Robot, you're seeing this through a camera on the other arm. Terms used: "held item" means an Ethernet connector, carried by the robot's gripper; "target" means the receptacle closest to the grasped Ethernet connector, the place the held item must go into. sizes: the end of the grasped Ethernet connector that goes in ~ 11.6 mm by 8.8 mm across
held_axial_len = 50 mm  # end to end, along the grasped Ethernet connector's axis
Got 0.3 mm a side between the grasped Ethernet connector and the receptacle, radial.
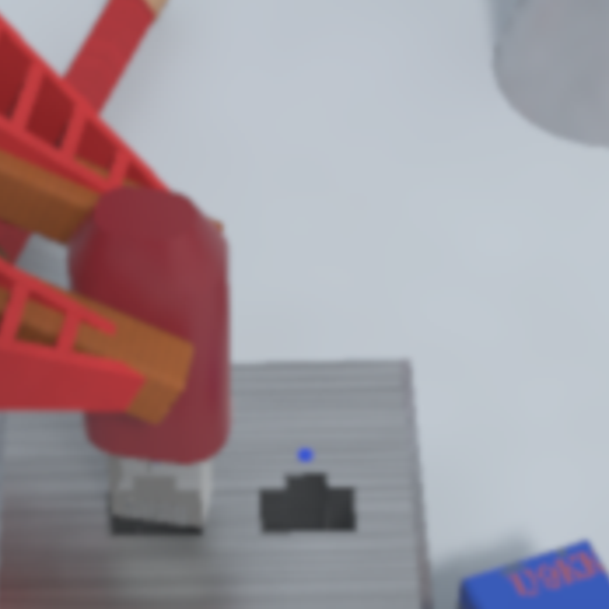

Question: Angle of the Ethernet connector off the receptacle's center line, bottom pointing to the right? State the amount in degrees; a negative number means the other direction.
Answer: 0
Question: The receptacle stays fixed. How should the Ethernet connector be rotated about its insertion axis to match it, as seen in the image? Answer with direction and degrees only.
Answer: counterclockwise 11 degrees
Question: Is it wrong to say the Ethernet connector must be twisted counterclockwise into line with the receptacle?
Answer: No
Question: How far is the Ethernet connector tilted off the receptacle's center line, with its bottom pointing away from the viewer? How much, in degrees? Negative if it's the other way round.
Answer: -1
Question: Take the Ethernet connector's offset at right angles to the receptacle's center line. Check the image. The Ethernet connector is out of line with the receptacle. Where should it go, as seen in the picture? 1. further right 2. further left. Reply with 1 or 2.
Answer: 2
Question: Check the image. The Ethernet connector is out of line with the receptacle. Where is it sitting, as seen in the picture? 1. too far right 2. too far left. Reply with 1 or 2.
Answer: 1
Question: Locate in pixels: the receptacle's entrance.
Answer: (154, 512)
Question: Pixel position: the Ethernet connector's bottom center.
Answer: (162, 501)
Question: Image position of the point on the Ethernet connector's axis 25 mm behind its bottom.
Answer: (154, 369)
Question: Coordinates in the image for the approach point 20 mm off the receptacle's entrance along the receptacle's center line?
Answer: (148, 412)
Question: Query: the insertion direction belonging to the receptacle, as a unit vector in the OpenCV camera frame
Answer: [0.04, 0.60, 0.80]
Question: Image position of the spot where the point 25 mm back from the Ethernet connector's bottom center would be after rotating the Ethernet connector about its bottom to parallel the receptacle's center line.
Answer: (154, 372)
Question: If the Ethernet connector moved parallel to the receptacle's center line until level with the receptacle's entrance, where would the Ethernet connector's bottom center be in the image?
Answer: (163, 513)
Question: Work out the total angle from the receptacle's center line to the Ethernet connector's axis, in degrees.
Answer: 1
